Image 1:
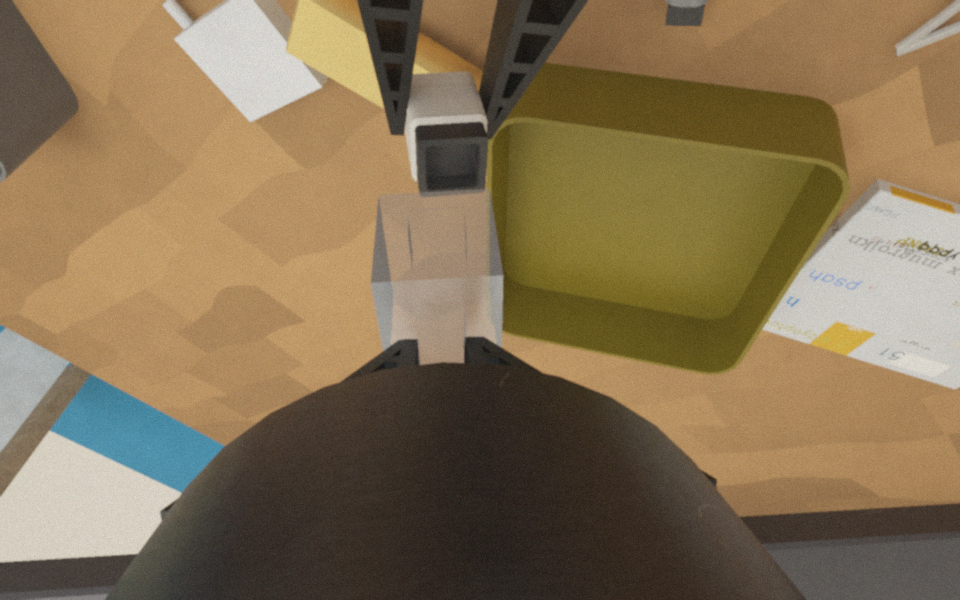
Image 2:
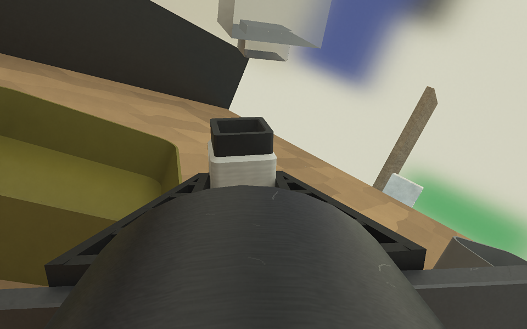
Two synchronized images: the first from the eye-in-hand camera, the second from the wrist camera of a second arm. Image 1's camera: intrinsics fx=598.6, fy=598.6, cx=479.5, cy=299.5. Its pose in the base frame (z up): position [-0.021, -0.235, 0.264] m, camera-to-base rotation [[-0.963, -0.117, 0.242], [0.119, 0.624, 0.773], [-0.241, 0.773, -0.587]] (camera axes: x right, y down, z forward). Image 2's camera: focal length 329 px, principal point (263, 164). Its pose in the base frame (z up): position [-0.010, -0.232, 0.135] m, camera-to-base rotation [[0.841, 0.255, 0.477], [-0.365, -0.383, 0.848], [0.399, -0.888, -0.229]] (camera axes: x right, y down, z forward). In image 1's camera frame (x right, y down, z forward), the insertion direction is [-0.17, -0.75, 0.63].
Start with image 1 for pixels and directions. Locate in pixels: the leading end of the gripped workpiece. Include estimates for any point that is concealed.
(437, 229)

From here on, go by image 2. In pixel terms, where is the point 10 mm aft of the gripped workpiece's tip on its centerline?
(265, 26)

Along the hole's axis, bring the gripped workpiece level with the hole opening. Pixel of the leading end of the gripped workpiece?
(260, 123)

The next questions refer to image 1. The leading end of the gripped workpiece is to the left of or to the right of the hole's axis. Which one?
Left

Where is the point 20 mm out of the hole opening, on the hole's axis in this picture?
(462, 207)

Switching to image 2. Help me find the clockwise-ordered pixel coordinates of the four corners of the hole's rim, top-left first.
(216, 119), (257, 118), (266, 131), (220, 133)

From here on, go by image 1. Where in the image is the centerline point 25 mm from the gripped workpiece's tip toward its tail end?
(439, 284)

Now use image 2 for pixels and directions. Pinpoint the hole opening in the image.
(240, 125)

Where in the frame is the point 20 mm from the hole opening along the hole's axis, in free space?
(240, 74)

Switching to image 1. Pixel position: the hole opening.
(452, 168)

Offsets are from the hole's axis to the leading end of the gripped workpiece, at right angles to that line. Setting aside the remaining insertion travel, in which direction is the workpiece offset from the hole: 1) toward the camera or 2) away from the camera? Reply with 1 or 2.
2

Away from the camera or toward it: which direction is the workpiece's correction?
Toward the camera.

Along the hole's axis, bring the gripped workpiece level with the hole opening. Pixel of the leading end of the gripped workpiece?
(427, 174)

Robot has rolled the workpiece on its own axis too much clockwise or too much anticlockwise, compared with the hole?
anticlockwise

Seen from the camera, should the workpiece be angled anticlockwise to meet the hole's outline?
No

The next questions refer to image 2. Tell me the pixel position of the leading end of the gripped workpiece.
(261, 54)

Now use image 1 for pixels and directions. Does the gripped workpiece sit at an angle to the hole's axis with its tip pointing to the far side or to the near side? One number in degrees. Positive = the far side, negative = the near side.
7

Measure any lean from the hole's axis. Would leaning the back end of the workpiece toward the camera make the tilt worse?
Yes
